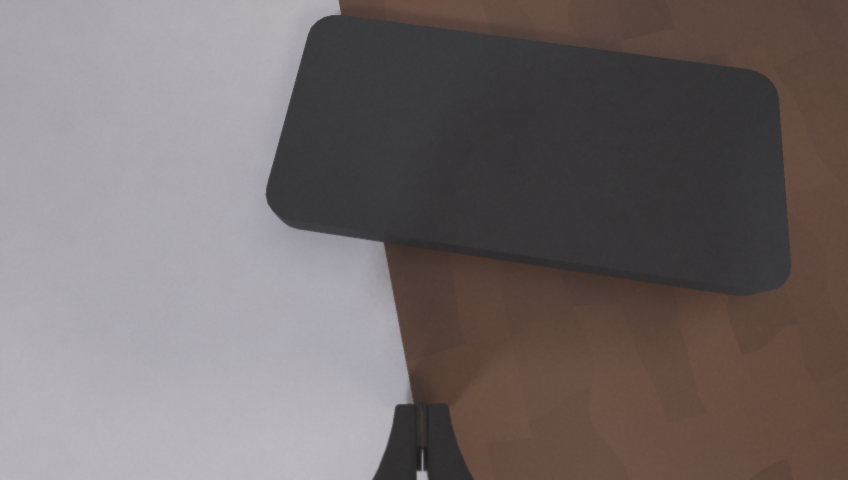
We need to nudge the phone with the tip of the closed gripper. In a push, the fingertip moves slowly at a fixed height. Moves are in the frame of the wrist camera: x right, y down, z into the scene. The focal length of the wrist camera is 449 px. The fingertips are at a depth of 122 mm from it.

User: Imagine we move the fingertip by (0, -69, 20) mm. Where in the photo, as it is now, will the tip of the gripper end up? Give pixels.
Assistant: (421, 169)

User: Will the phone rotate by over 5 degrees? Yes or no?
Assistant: Yes
